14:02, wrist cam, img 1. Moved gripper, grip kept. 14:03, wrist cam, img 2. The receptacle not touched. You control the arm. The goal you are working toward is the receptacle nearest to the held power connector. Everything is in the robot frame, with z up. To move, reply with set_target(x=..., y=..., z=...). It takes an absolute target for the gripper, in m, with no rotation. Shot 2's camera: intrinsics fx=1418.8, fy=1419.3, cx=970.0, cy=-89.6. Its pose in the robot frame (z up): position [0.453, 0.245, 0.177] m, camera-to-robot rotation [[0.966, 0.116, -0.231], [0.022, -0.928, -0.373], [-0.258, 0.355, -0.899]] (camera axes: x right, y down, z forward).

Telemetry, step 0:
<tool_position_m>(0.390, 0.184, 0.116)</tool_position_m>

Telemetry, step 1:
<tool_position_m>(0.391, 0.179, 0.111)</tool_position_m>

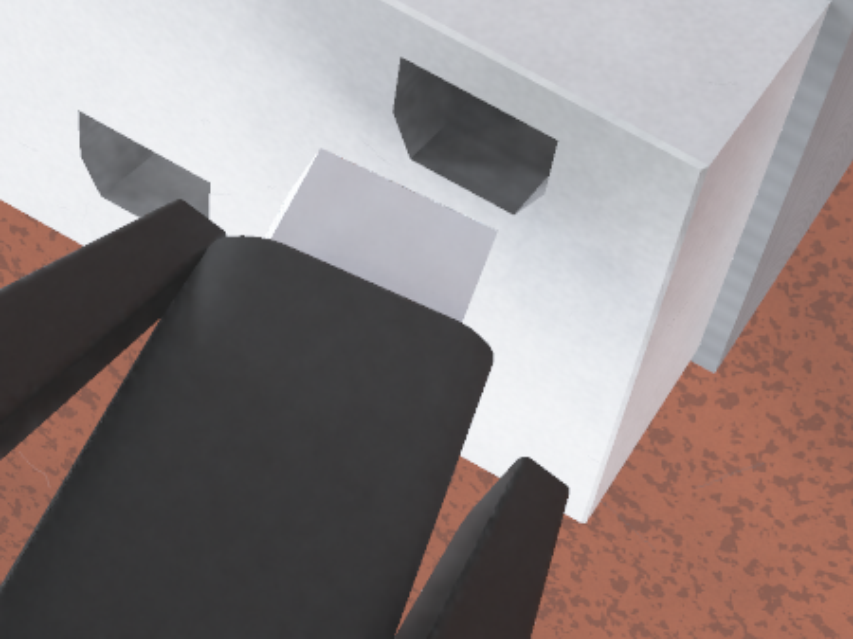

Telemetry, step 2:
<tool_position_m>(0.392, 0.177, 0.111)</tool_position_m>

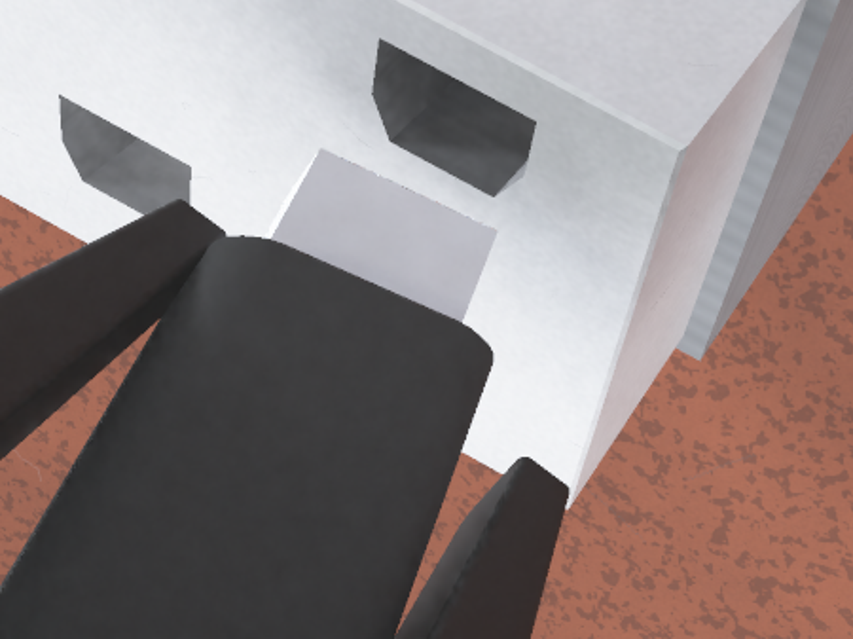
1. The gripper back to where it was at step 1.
set_target(x=0.391, y=0.179, z=0.111)
